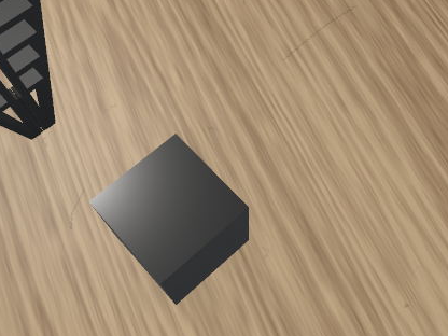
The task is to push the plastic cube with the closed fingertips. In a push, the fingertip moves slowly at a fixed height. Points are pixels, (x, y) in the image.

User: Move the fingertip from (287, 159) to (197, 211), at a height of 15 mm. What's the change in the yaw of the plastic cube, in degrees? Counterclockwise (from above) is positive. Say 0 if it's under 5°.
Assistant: 0
